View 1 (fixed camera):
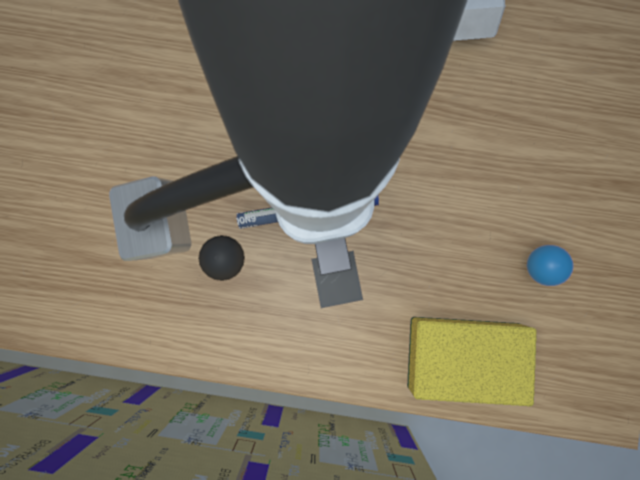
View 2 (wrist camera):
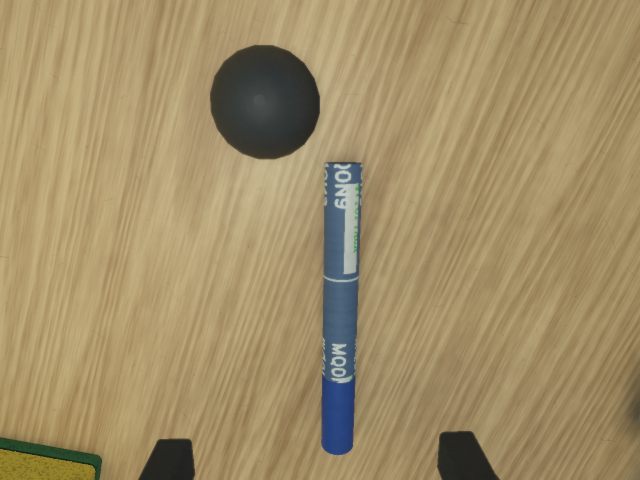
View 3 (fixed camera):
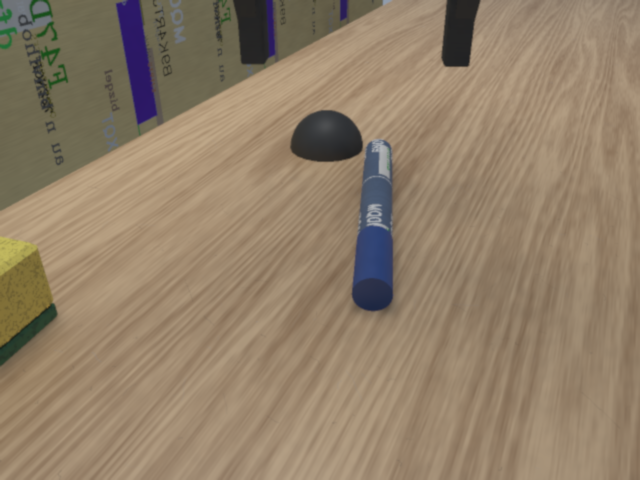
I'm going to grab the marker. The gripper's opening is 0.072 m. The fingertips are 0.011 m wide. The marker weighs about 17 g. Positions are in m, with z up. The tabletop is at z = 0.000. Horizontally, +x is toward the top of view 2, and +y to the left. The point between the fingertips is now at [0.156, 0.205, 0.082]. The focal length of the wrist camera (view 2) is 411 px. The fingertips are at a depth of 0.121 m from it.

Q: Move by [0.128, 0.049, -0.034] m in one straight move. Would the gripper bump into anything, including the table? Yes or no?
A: No

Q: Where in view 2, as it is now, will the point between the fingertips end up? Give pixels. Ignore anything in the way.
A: [148, 6]
